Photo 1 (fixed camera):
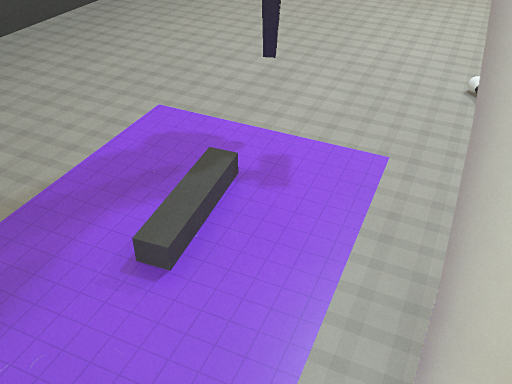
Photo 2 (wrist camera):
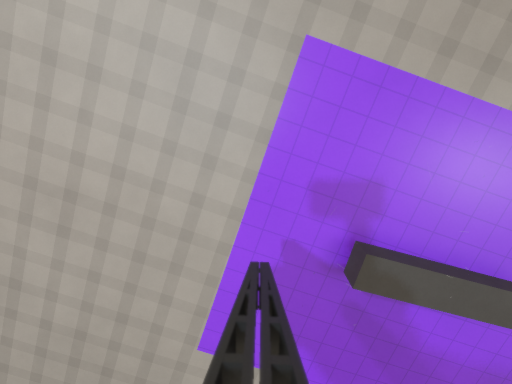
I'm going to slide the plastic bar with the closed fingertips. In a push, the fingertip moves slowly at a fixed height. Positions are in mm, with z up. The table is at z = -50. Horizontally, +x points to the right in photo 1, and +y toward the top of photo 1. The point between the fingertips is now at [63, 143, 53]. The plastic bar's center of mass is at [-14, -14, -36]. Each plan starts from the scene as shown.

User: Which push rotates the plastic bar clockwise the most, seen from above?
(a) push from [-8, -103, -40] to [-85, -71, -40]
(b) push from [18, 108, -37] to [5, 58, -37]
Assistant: (a)

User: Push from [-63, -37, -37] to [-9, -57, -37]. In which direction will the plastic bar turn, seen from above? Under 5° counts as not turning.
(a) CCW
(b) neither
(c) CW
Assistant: a

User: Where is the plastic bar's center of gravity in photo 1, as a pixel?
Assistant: [192, 201]

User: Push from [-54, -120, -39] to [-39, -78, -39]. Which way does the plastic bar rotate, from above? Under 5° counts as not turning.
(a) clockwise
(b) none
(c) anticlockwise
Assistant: b

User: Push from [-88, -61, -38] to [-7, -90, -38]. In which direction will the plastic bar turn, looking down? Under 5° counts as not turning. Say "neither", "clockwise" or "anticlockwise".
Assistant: anticlockwise

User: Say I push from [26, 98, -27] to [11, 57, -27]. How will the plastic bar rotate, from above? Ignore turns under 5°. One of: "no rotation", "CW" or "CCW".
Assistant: no rotation

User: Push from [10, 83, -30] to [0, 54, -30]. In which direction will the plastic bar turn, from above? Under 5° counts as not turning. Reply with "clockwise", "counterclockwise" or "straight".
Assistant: straight

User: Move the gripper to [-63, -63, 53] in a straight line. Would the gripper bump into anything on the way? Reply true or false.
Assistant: false

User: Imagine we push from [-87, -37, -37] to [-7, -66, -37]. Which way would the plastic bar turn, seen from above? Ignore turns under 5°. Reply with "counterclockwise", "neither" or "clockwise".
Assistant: counterclockwise
